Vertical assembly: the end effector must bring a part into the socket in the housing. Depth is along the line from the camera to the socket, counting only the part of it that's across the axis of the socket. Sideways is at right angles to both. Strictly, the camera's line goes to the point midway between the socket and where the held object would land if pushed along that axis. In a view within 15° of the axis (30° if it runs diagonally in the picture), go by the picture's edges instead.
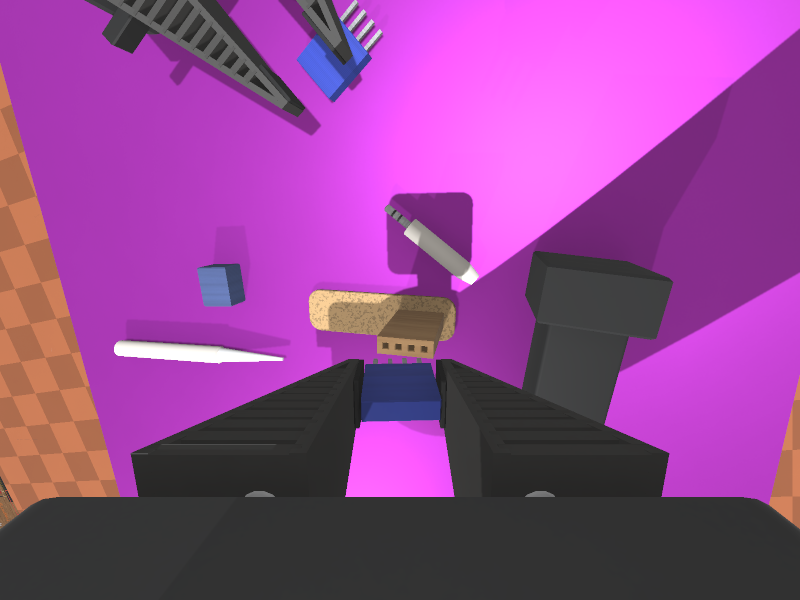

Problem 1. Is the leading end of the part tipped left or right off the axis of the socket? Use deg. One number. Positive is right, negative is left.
-13
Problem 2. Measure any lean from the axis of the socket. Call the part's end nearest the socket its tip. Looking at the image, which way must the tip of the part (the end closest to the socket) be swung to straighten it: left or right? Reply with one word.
right
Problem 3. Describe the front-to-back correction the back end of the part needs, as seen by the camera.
Leaning away from the camera
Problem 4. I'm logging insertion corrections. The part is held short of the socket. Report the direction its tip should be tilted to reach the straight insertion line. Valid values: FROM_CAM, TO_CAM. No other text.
TO_CAM
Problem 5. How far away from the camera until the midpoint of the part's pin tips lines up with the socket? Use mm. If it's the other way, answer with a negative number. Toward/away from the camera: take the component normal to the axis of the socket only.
0
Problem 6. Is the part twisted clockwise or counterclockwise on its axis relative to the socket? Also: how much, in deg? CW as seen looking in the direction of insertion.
Counterclockwise, 1 deg
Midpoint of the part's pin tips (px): (397, 360)
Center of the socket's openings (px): (404, 347)
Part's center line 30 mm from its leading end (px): (400, 404)
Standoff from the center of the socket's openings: 13 mm
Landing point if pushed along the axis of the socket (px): (404, 346)
